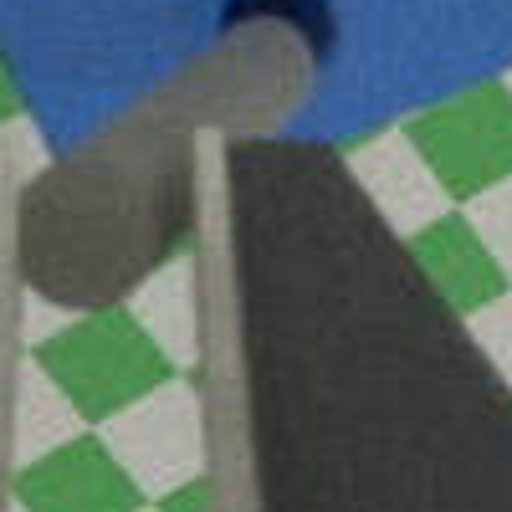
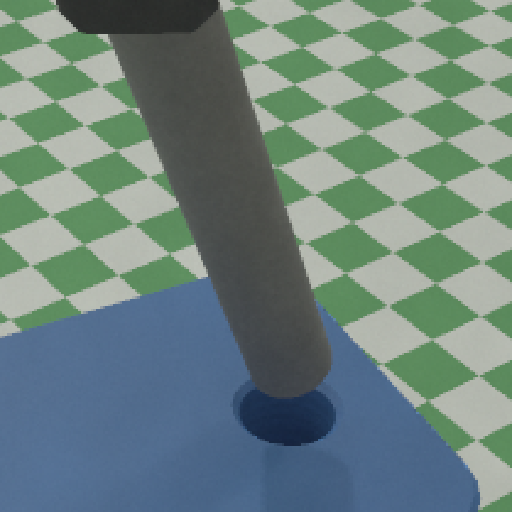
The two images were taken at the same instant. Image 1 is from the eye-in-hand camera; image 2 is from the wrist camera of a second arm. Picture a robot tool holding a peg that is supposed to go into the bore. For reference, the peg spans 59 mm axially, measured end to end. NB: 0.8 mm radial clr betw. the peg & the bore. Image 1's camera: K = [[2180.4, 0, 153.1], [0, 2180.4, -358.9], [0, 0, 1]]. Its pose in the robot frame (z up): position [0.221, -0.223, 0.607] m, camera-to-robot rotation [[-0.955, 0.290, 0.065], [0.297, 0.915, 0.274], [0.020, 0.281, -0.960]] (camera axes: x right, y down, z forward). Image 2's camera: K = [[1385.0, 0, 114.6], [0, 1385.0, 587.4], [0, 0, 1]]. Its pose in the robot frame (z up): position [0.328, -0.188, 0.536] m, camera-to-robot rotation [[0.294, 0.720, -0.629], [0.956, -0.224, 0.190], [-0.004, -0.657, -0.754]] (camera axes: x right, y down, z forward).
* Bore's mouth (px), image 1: (274, 33)
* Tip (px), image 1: (264, 67)
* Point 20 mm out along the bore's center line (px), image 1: (294, 155)
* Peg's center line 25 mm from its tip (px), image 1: (204, 122)
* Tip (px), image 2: (290, 362)
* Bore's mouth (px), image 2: (287, 407)
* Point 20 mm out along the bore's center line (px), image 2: (307, 239)
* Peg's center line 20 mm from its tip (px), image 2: (240, 227)
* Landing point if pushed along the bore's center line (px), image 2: (284, 416)
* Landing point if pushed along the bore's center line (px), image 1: (258, 28)
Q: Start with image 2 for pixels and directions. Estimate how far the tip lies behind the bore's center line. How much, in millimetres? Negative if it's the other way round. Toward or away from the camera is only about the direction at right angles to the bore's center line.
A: -1.4
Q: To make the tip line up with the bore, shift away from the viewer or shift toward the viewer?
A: Away
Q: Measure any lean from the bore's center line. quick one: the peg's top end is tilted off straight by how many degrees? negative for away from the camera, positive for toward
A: +16.8°
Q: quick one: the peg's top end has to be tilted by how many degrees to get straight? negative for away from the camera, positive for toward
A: -16.8°
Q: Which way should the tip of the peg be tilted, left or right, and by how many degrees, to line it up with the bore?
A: Left, 15.8 degrees
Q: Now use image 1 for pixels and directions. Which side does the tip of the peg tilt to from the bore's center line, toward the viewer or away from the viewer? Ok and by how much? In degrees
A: 20.5° away
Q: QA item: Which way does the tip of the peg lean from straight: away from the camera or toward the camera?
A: The tip leans 20.5° away from the camera.
